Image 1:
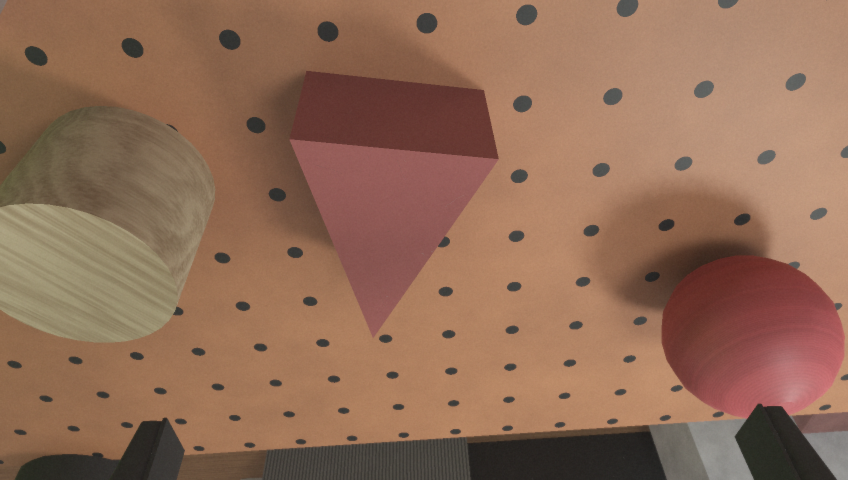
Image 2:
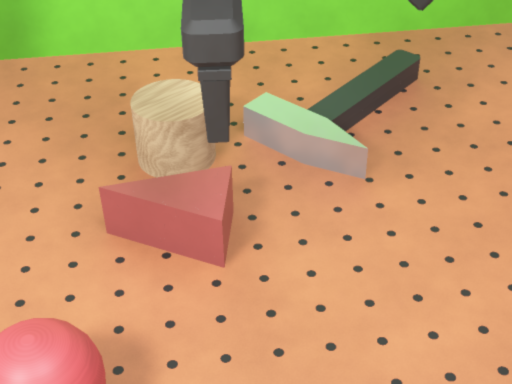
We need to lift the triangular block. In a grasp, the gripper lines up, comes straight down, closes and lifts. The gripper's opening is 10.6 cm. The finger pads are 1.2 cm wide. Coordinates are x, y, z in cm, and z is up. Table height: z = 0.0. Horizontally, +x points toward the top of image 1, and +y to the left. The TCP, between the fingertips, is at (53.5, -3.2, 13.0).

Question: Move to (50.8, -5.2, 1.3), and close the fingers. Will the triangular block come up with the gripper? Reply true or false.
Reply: false
